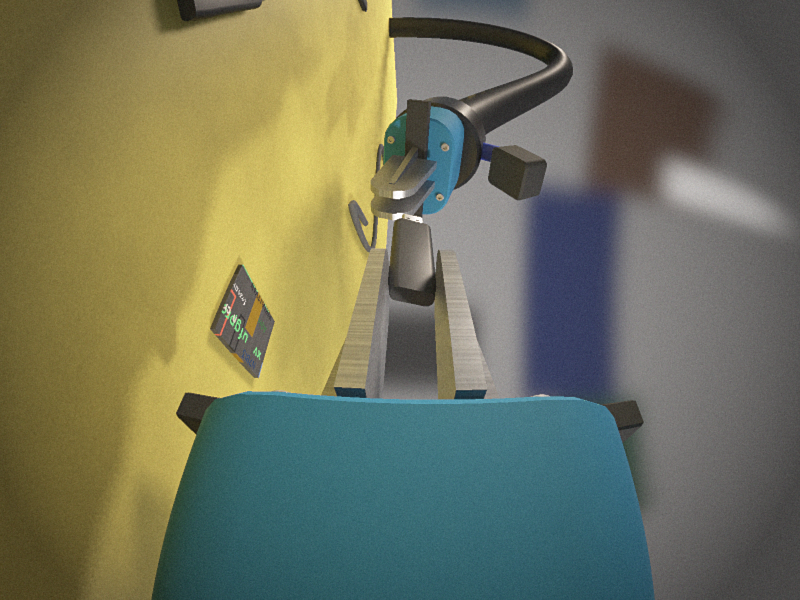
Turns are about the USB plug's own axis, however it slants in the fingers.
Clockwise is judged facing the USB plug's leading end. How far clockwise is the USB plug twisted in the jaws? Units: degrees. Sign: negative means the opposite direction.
-15
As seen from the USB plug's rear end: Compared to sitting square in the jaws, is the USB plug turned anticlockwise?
No
